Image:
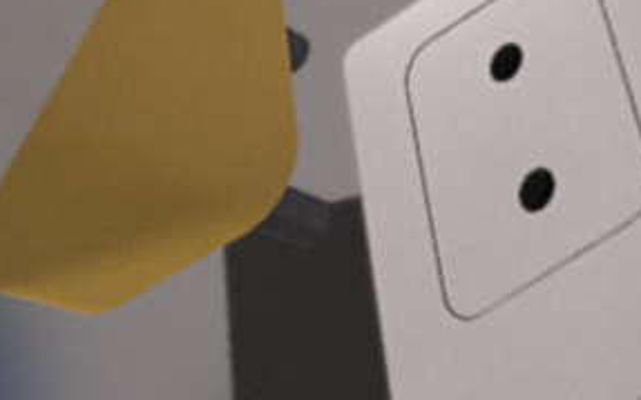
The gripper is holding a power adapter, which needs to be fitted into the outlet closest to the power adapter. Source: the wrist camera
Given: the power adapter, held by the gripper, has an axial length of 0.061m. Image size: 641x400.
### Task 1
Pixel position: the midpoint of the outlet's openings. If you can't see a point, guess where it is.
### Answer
(521, 123)
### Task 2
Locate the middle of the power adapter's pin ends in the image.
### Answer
(305, 136)
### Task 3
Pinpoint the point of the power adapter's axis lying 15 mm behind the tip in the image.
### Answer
(197, 86)
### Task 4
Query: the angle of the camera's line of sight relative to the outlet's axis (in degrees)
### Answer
41
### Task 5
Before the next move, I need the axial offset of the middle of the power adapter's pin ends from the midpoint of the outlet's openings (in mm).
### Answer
40.5
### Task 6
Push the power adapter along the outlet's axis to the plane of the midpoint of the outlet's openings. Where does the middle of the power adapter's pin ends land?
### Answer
(542, 221)
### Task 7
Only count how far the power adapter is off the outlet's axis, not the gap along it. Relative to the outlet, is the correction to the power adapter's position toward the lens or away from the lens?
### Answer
Away from the lens
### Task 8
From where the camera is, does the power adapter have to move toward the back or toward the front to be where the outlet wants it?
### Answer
back
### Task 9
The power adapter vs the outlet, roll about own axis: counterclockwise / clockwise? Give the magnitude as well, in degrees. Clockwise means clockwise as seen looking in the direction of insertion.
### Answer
0°
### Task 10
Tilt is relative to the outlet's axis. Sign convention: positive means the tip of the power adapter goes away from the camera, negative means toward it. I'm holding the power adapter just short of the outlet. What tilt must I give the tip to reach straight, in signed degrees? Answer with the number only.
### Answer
-3
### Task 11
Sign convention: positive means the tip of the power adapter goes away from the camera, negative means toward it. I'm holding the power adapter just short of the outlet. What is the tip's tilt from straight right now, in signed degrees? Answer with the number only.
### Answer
3
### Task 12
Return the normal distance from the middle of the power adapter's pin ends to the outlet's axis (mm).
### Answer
13.7
